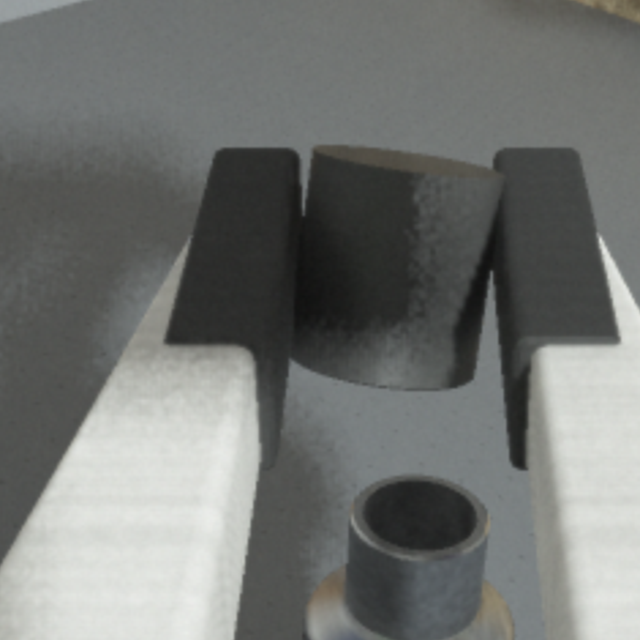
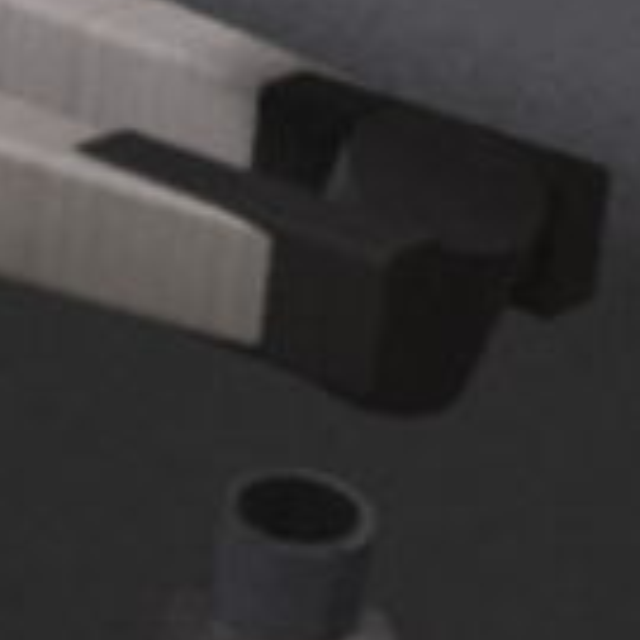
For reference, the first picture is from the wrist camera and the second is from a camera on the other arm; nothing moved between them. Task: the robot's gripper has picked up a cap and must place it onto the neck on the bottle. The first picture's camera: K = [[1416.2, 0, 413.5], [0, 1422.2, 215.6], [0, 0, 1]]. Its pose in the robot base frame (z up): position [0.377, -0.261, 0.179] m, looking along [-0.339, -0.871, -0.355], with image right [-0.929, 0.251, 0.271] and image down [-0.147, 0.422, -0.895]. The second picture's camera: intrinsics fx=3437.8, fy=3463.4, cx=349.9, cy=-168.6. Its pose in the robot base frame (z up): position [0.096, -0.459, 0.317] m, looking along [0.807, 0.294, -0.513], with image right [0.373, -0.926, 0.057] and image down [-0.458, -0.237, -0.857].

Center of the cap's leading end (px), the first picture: (380, 363)
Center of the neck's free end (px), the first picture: (420, 514)
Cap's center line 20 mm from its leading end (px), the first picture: (408, 164)
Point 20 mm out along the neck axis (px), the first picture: (436, 344)
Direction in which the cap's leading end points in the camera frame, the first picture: [-0.14, 0.98, 0.14]
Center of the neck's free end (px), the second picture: (298, 508)
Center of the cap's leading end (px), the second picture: (373, 344)
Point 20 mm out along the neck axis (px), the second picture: (326, 316)
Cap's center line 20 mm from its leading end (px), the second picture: (445, 182)
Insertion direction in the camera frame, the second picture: [-0.13, 0.93, 0.34]
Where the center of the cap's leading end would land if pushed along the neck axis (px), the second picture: (349, 497)
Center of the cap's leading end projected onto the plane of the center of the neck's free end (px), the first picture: (369, 498)
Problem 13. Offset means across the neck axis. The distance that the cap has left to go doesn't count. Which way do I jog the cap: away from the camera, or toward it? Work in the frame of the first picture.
toward
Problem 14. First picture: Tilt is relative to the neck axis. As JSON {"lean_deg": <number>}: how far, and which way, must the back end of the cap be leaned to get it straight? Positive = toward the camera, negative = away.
{"lean_deg": 17}
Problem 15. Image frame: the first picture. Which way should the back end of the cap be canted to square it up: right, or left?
It should be canted left.
